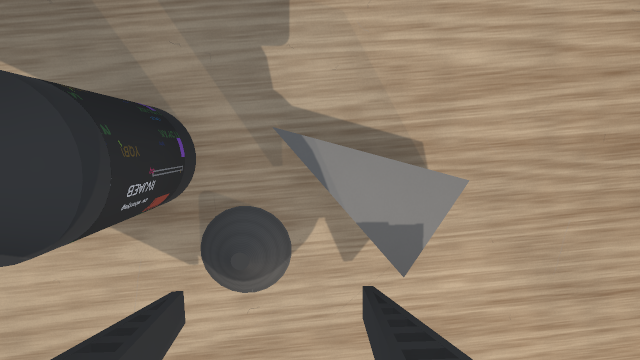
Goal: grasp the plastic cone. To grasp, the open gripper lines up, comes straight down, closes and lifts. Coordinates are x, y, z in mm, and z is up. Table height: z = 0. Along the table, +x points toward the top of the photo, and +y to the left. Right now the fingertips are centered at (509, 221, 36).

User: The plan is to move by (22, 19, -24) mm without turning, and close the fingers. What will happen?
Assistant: It slips out of the fingers as they lift.
